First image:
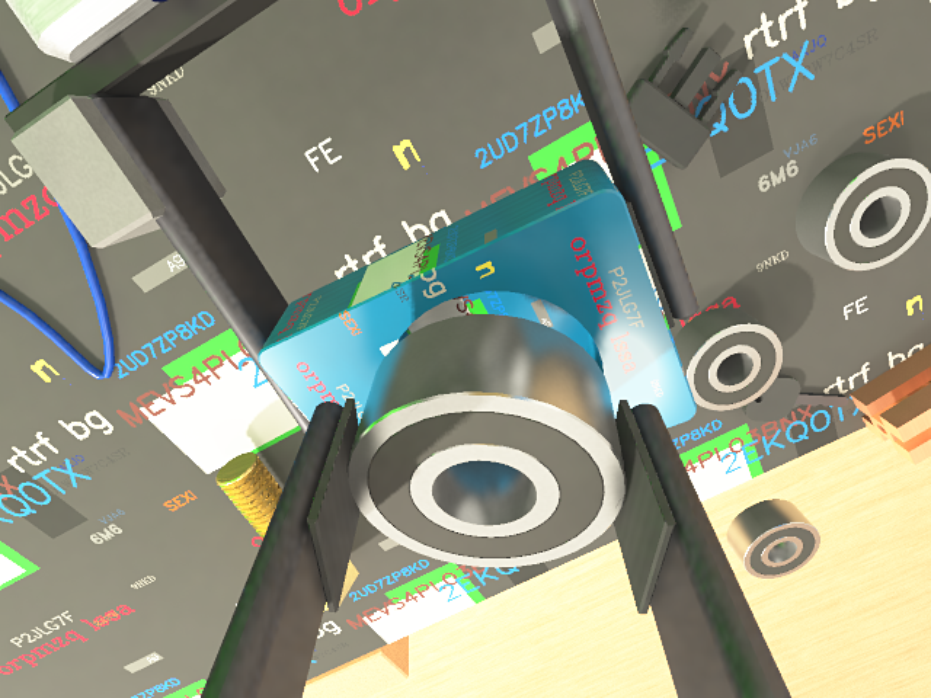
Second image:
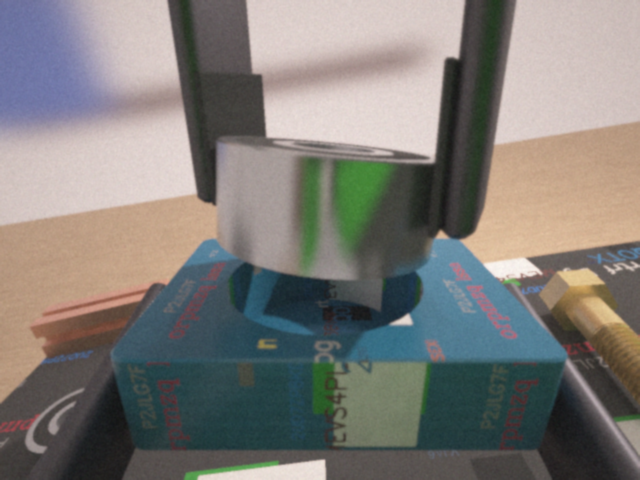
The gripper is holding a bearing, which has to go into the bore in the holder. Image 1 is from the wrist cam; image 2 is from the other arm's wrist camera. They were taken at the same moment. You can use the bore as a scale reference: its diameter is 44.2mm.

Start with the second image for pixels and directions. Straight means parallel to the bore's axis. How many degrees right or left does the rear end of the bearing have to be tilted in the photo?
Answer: 5° left.
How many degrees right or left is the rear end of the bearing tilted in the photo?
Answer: 5° right.
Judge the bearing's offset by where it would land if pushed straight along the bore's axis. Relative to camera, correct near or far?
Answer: Far
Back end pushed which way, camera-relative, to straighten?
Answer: Toward the camera.
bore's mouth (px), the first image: x=494, y=388
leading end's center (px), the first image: x=489, y=412
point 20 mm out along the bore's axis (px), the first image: x=497, y=457
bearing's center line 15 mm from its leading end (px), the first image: x=485, y=477
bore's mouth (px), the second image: x=324, y=278
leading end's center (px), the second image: x=324, y=237
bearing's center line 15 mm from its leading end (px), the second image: x=331, y=165
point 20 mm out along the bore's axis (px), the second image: x=325, y=193
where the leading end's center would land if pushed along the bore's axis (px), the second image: x=324, y=284
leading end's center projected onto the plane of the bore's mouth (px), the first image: x=488, y=376
